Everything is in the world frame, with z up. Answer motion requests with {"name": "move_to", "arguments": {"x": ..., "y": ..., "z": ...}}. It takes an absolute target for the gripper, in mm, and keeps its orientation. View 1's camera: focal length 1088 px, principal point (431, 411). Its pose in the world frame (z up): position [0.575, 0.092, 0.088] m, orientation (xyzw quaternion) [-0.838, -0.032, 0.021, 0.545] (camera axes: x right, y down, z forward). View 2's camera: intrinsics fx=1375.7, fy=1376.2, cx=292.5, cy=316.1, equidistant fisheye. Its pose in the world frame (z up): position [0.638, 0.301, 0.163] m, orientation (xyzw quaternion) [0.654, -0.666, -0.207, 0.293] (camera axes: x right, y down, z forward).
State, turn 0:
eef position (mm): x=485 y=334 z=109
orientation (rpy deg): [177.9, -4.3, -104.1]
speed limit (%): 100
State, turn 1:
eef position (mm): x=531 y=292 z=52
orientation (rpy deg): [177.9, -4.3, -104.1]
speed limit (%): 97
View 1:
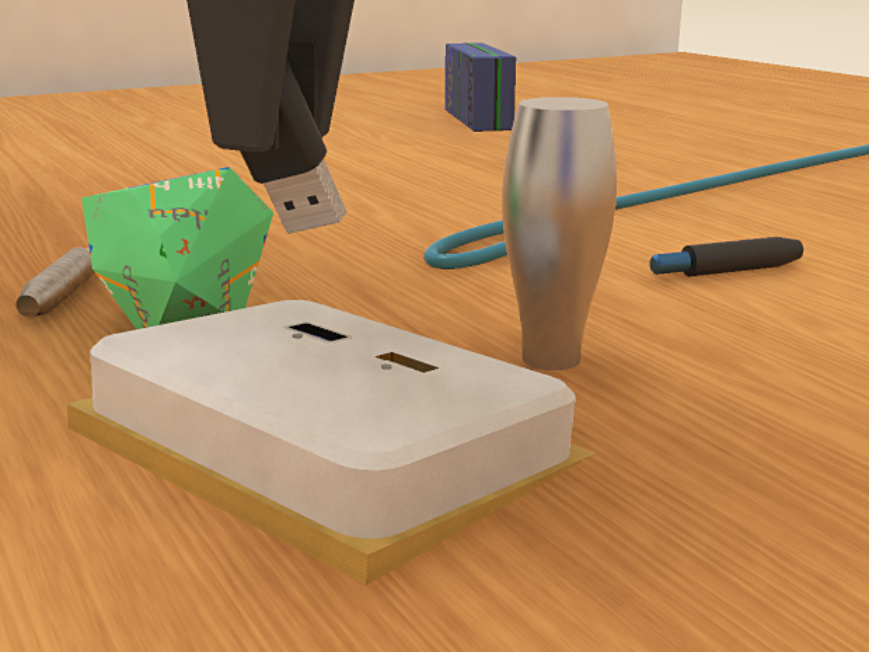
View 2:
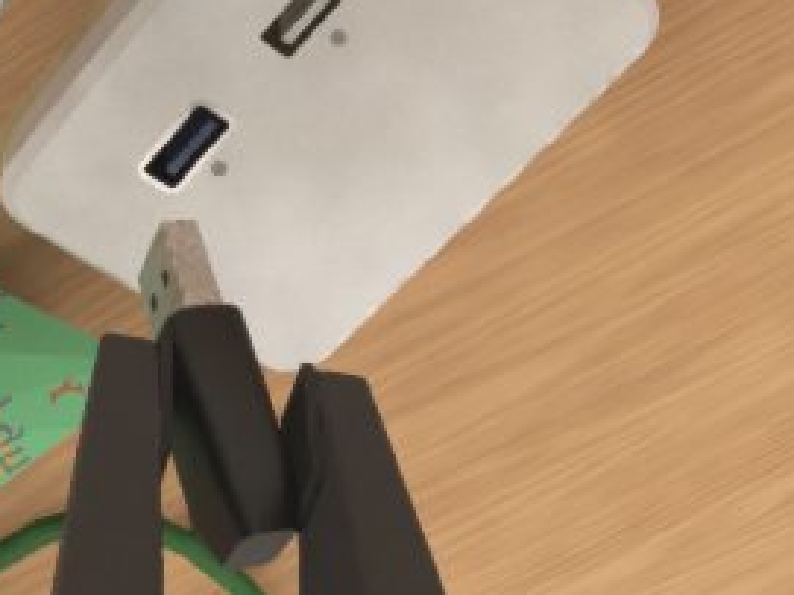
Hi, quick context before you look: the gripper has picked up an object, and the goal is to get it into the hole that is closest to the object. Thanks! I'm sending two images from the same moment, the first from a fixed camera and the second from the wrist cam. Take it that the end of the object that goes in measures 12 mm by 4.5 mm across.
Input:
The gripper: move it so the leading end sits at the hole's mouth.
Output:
{"name": "move_to", "arguments": {"x": 531, "y": 288, "z": 31}}
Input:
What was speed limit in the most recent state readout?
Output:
97%
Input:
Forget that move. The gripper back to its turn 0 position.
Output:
{"name": "move_to", "arguments": {"x": 485, "y": 334, "z": 109}}
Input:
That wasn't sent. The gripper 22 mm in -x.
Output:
{"name": "move_to", "arguments": {"x": 509, "y": 292, "z": 52}}
